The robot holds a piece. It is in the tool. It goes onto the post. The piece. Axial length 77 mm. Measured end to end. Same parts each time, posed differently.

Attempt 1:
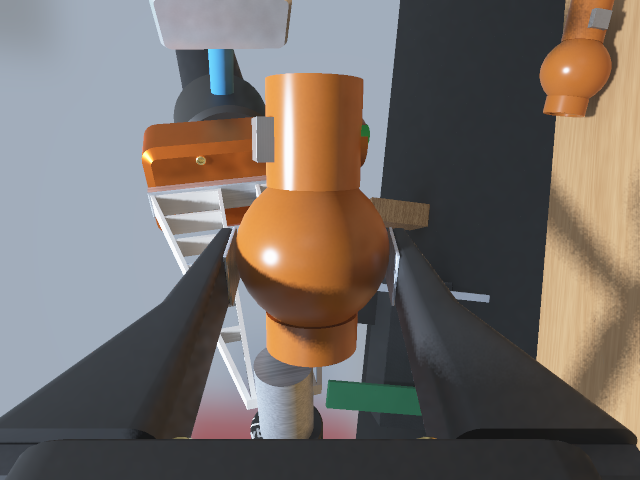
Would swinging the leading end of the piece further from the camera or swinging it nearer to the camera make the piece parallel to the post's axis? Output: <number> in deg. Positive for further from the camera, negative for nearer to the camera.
+17
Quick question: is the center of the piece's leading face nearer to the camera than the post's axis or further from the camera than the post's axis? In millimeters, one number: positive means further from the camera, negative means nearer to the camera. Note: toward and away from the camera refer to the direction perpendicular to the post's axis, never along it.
+1.0

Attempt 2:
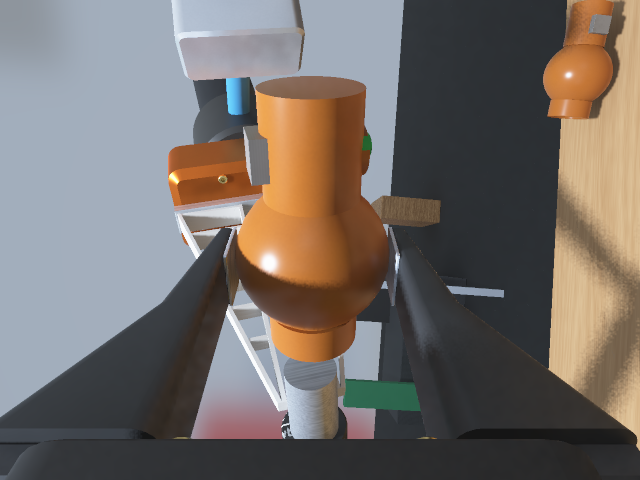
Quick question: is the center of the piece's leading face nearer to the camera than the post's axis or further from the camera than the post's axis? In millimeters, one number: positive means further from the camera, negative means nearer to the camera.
+0.6

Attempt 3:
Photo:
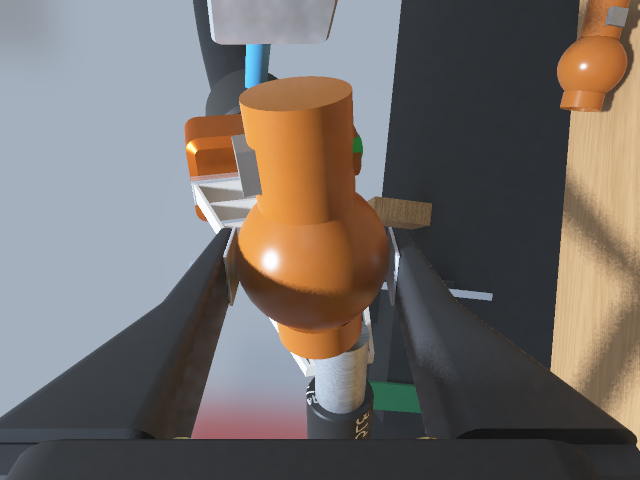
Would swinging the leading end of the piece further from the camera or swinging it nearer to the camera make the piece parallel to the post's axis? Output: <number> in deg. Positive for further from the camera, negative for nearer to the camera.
-4
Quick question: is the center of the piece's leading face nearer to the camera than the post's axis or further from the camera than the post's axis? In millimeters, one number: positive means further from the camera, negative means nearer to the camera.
-1.3

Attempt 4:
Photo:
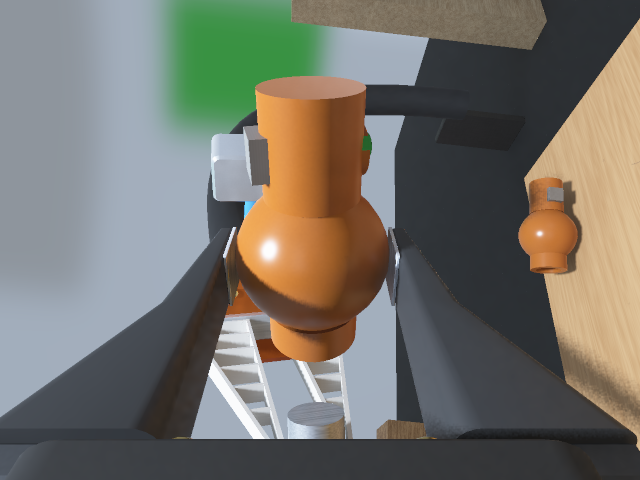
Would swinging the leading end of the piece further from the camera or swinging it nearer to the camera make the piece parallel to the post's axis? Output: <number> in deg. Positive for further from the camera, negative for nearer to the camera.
-29
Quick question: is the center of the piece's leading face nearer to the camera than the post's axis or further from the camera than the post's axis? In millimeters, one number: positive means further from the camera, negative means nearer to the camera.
+2.2

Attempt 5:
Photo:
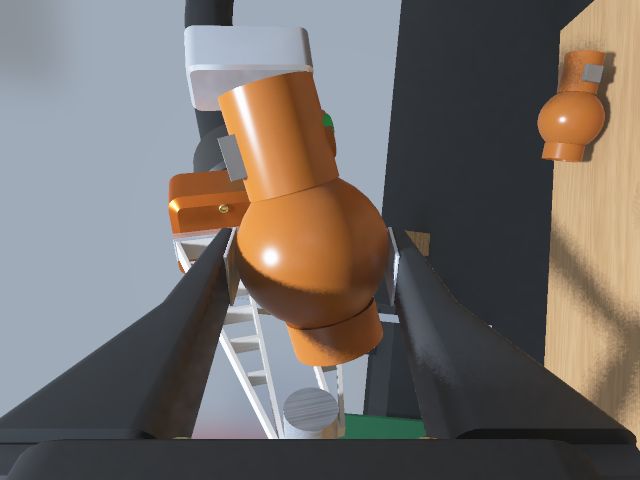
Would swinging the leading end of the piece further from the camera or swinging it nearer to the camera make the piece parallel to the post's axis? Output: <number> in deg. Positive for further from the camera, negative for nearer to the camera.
+15

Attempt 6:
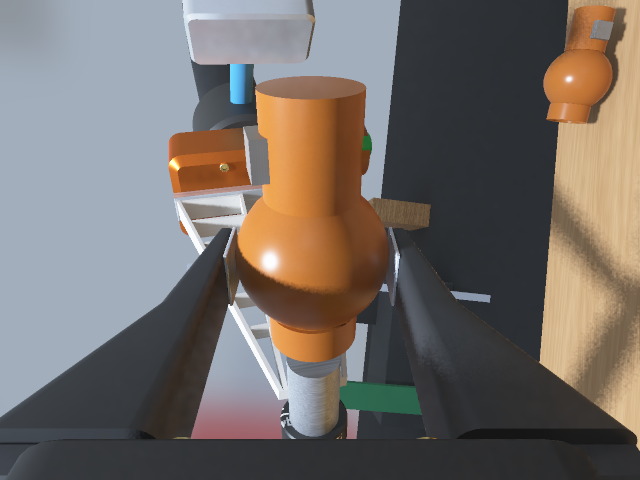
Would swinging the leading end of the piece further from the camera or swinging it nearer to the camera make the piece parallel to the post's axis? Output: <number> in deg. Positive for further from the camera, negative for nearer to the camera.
0
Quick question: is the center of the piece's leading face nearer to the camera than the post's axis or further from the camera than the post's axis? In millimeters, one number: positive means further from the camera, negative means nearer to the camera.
0.0

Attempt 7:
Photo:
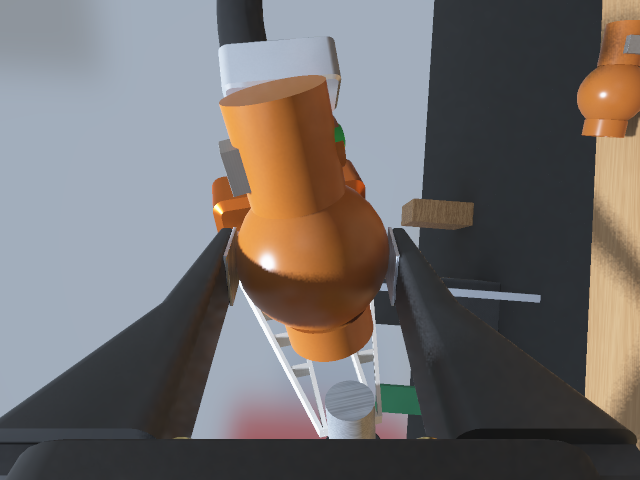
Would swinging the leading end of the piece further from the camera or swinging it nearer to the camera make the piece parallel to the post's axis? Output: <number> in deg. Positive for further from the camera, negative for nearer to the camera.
+1
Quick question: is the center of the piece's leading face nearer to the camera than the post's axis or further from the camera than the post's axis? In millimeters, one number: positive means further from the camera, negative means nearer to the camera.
-2.2

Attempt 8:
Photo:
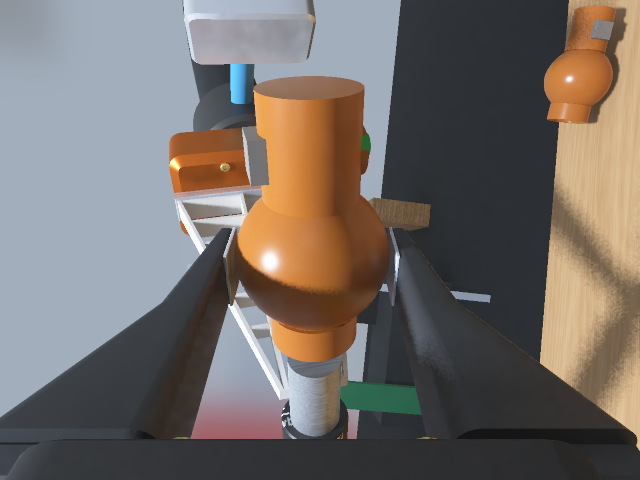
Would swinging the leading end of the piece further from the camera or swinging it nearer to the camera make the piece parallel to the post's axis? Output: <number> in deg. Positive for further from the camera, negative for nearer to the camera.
0
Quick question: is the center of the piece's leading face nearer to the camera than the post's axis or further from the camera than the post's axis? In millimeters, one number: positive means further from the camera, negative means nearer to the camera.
0.0
